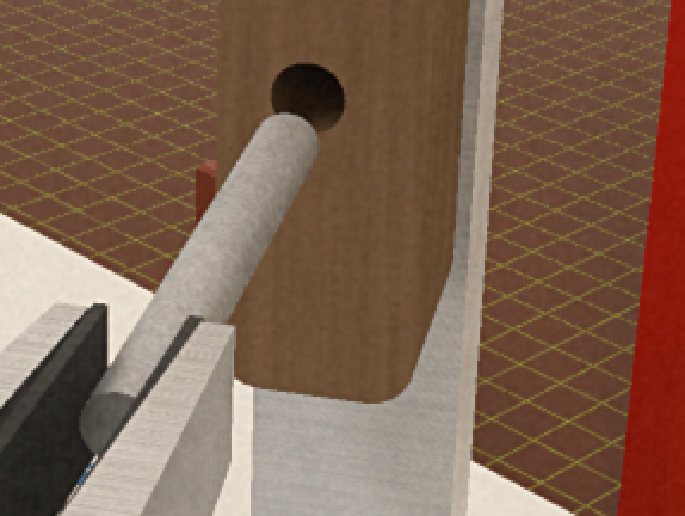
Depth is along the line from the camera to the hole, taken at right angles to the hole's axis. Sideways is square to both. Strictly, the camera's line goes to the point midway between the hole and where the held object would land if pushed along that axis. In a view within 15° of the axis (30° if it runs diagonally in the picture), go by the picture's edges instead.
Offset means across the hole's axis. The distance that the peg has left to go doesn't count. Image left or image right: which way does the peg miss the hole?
Image right
